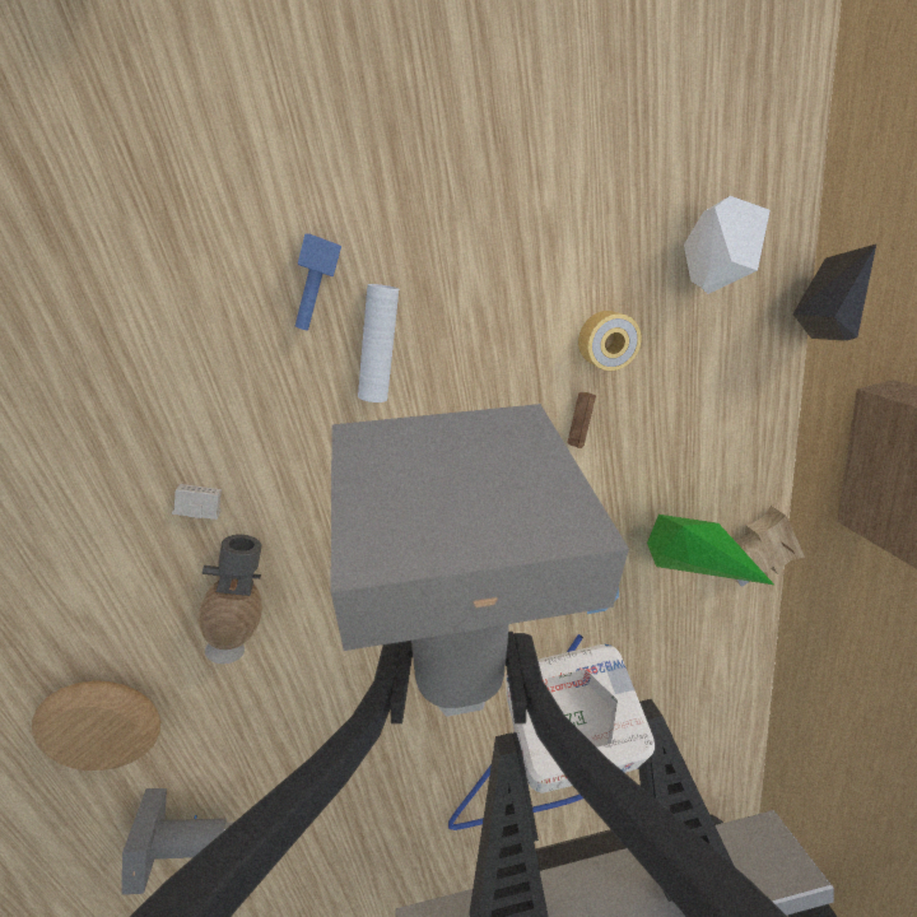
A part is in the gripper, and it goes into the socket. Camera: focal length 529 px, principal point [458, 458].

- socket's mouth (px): [578, 709]
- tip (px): [458, 684]
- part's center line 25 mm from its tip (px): [458, 618]
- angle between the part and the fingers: 66°
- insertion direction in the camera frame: [0.08, 0.62, 0.78]

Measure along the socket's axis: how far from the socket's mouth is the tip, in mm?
Hard to tell when looking along the axis: roughly 1 to 16 mm. A side view would help.
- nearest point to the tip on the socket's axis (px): [579, 705]
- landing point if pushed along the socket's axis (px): [459, 688]
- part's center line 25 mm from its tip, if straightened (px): [448, 648]

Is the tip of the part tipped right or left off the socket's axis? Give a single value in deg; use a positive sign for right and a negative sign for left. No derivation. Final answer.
-4

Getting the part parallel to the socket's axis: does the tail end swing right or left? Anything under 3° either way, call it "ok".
left

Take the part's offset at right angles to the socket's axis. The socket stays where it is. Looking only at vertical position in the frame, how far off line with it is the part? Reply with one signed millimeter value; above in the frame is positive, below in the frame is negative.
+5 mm

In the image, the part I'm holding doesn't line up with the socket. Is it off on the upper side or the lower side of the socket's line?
upper

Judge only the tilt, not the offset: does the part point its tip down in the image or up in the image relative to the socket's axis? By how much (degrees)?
15° down

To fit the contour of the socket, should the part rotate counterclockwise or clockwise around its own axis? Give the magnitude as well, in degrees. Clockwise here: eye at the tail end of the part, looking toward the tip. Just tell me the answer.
0°
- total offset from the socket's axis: 28 mm
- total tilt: 16°
